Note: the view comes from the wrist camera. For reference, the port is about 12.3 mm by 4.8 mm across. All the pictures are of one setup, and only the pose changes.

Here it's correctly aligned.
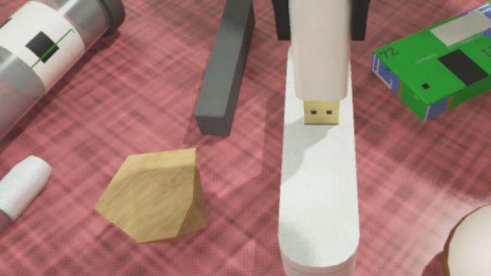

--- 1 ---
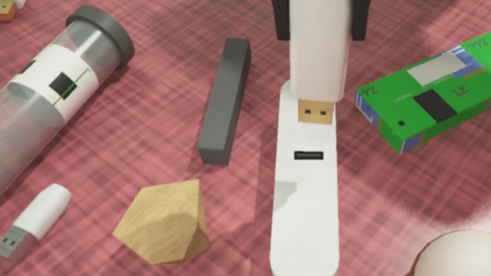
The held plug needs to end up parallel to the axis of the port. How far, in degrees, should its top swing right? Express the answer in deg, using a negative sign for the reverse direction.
-2

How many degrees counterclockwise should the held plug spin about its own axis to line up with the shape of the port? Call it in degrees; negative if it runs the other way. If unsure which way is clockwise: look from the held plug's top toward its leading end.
4

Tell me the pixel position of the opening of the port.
(308, 155)

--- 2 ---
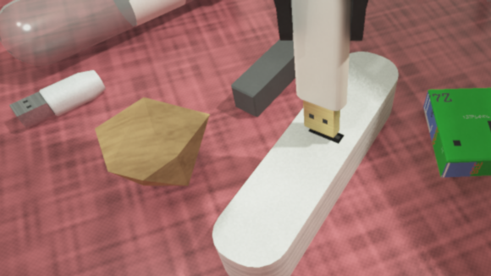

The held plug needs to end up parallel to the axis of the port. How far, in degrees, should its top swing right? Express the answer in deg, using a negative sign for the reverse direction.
1

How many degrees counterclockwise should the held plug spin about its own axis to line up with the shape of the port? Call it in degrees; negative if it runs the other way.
3

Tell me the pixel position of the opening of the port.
(326, 133)

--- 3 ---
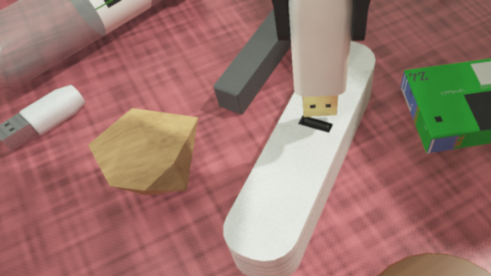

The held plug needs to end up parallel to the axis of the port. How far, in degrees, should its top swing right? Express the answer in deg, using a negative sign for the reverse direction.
-1

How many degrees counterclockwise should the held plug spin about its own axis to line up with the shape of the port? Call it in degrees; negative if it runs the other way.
-25

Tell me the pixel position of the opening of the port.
(315, 123)

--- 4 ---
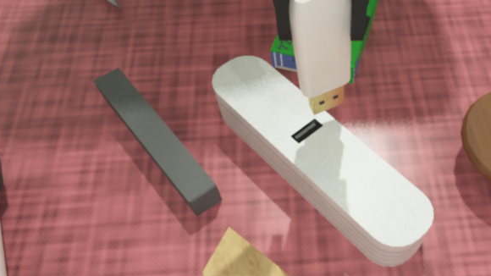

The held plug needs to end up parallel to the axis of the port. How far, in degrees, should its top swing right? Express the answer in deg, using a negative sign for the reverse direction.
3

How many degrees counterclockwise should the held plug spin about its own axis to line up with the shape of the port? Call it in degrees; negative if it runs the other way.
19

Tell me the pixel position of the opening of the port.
(306, 130)

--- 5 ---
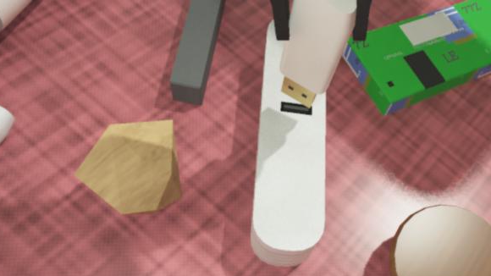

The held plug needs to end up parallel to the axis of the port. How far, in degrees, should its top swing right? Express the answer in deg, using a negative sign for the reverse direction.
-3

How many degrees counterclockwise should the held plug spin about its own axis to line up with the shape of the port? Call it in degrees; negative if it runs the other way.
24

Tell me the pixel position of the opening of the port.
(296, 108)

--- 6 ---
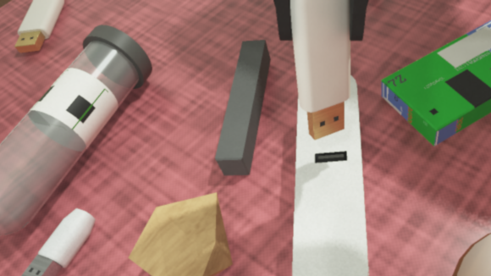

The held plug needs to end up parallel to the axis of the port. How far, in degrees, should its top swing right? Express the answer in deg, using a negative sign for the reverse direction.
-6

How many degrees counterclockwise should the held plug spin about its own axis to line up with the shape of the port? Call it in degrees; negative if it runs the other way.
-30

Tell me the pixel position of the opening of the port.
(330, 157)

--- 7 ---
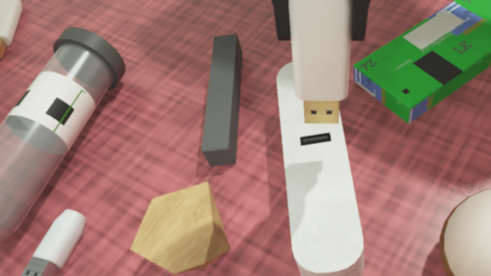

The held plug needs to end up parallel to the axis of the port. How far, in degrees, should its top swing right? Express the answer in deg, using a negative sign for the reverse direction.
-6

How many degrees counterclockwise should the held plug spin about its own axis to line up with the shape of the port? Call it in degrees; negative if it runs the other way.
6

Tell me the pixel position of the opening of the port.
(315, 139)
